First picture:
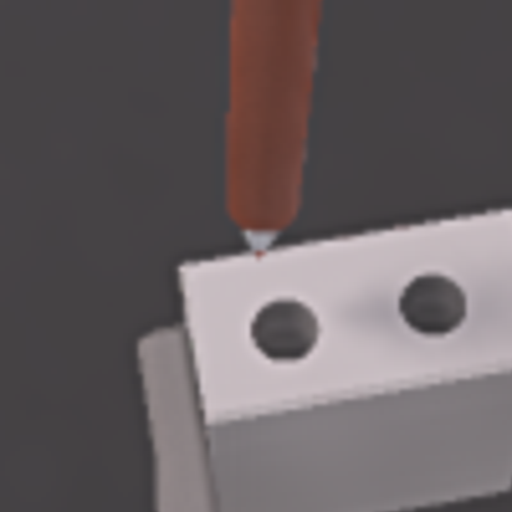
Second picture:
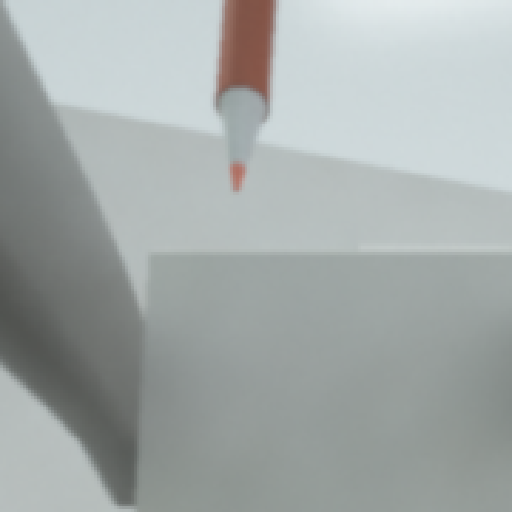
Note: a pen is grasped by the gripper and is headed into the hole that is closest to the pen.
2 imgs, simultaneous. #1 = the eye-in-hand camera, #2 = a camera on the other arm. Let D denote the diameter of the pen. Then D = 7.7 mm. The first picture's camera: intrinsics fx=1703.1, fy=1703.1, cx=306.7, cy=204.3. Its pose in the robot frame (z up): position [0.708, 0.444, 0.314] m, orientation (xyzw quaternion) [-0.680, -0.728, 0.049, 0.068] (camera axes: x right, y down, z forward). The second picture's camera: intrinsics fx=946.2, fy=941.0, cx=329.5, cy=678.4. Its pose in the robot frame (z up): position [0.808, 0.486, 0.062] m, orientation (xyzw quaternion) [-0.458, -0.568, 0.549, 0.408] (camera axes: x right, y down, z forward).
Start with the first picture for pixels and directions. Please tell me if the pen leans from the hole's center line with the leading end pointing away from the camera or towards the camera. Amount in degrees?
0 degrees
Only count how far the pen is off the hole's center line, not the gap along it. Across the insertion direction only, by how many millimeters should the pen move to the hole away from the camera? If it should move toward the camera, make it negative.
-1.8 mm
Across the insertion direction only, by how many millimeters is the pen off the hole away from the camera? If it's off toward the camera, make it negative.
+1.8 mm
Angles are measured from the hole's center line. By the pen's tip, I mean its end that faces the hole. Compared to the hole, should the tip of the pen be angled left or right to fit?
Right.
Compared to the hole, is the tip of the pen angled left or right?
Left.
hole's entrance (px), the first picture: (285, 330)
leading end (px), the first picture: (259, 255)
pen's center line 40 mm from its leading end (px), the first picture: (271, 74)
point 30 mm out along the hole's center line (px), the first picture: (286, 223)
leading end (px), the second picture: (236, 189)
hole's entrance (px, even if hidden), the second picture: (252, 295)
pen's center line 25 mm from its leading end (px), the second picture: (247, 39)
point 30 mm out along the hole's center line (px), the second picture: (256, 103)
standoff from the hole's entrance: 18.1 mm
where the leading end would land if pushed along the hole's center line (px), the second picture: (233, 306)
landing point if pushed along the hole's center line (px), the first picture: (260, 316)
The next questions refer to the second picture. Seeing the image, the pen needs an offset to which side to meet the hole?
The right
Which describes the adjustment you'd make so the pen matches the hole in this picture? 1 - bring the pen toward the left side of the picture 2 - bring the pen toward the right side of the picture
2
